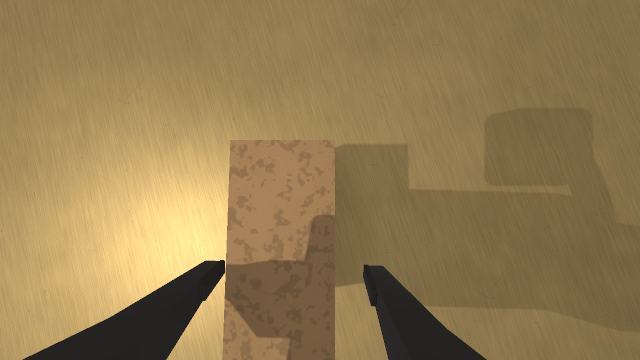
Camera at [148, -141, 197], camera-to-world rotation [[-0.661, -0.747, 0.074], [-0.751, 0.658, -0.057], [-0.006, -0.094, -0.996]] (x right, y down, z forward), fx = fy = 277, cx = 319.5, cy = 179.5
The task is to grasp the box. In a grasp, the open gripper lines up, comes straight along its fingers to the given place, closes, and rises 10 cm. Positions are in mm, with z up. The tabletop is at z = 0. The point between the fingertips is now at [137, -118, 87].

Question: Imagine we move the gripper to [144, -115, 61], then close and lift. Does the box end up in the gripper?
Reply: Yes

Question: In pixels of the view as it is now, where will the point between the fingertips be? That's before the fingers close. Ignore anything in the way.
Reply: [286, 247]

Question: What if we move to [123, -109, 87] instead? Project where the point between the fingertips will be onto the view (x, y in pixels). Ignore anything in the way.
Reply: [301, 311]

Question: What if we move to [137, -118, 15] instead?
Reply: [305, 243]

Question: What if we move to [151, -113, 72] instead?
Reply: [269, 243]

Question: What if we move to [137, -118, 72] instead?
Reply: [297, 260]
